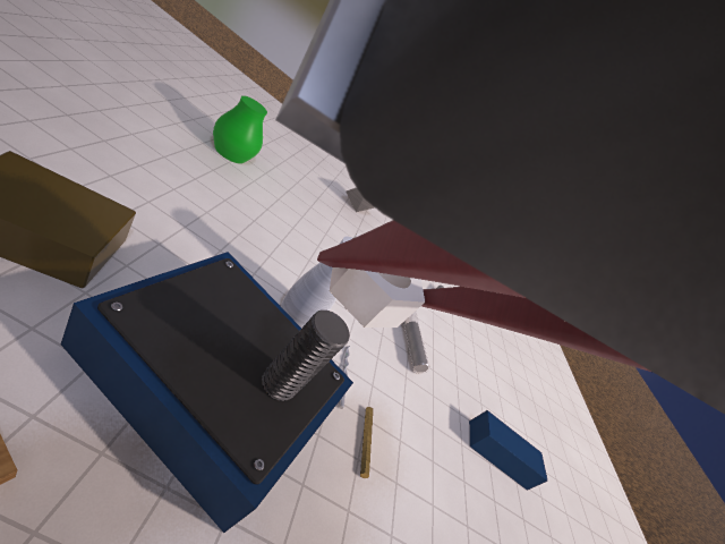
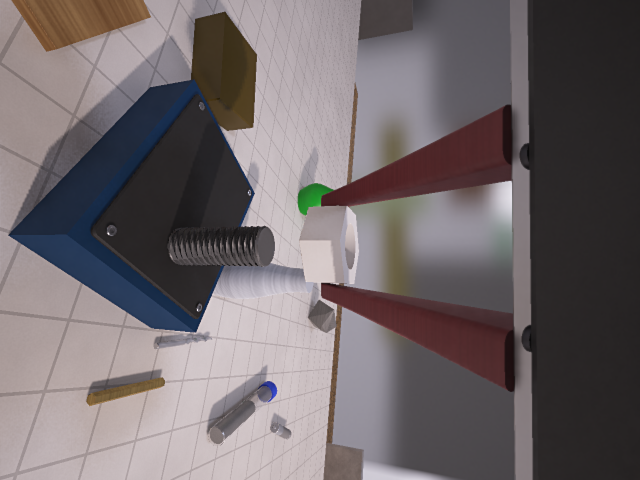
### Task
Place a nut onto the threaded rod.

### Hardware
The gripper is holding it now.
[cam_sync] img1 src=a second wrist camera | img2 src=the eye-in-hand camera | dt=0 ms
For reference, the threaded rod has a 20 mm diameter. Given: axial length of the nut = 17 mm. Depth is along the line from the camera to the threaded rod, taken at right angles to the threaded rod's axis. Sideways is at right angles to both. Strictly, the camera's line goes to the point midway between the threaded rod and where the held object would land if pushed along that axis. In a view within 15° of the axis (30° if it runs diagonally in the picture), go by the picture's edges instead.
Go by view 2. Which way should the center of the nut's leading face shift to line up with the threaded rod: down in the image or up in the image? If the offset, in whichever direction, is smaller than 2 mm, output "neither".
neither
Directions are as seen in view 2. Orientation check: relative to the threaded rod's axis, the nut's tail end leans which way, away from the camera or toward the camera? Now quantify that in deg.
toward, 1°
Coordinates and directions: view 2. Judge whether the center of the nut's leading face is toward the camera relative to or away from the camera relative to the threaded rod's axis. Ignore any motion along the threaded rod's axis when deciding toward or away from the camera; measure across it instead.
toward
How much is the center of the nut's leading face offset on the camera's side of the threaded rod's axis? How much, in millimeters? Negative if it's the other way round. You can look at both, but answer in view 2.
1
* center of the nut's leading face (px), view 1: (364, 294)
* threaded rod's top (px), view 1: (332, 326)
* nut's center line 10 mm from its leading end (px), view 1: (379, 278)
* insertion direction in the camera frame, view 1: [-0.58, 0.65, 0.49]
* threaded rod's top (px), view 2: (266, 246)
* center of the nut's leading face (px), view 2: (313, 246)
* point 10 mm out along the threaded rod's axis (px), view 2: (286, 246)
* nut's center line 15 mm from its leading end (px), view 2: (346, 246)
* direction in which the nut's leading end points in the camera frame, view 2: [-0.95, 0.01, 0.31]
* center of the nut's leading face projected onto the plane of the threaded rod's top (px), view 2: (265, 246)
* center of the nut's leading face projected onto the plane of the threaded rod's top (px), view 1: (332, 328)
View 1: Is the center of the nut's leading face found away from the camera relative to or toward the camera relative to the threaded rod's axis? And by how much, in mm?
toward, 1 mm
